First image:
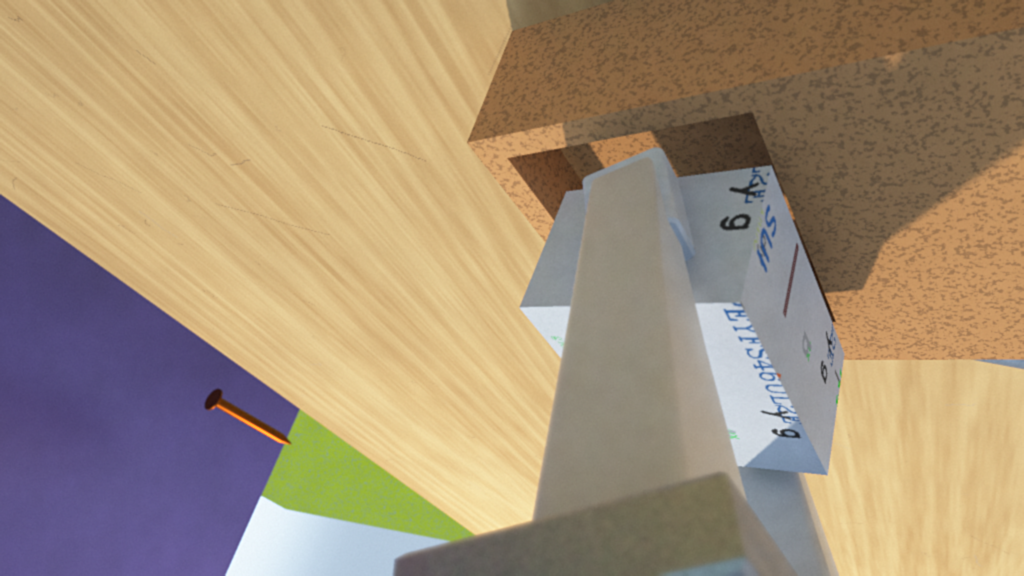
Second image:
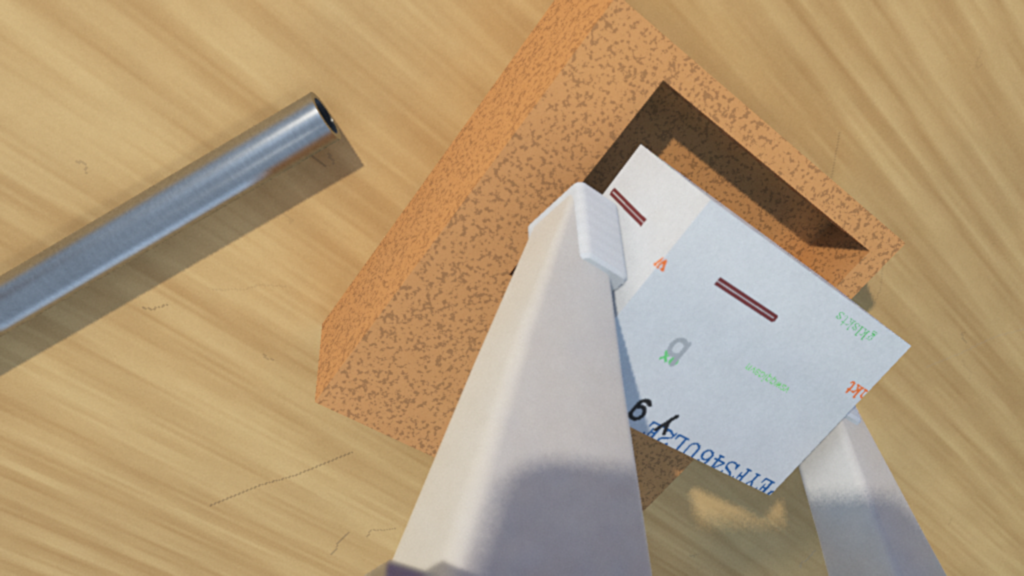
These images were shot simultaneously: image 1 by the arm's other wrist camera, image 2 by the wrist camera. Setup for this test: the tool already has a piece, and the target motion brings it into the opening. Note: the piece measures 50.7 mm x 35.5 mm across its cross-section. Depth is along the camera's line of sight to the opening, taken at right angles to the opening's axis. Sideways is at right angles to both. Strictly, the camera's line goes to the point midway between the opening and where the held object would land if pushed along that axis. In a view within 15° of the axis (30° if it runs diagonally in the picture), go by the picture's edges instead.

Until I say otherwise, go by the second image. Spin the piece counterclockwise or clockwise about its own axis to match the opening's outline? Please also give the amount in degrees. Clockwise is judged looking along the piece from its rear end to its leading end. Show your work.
Across its leading end, its midline runs from [618, 364] to [739, 217]
Matched to the opening, that would run from [617, 364] to [740, 217]
So it's rolled about 1° counterclockwise
So: 1° clockwise
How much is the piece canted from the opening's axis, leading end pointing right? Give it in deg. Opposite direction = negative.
-3
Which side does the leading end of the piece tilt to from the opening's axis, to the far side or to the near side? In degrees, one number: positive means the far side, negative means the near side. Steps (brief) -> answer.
If it were straight, the piece would be seen about 36° from end-on
It's seen about 39° from end-on
Its rear end leans 39 - 36 = 3° to the far side, so its leading end points to the near side
So: -3
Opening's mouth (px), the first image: [680, 244]
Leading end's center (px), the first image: [710, 276]
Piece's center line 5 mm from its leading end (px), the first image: [705, 298]
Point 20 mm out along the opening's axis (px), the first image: [661, 336]
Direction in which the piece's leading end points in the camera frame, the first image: [0.33, -0.80, 0.50]
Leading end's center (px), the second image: [677, 293]
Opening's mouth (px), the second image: [696, 262]
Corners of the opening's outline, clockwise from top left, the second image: [663, 80], [869, 251], [722, 404], [508, 274]
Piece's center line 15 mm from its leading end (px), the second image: [714, 334]
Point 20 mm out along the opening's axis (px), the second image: [741, 314]
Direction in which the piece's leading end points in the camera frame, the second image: [-0.24, -0.46, 0.85]
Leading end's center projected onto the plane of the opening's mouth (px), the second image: [666, 278]
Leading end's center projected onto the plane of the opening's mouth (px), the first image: [715, 250]
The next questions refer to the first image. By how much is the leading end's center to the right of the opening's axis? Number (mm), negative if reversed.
6.5
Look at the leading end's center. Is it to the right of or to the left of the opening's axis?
Right
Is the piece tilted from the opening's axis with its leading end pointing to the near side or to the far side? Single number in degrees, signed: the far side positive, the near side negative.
2
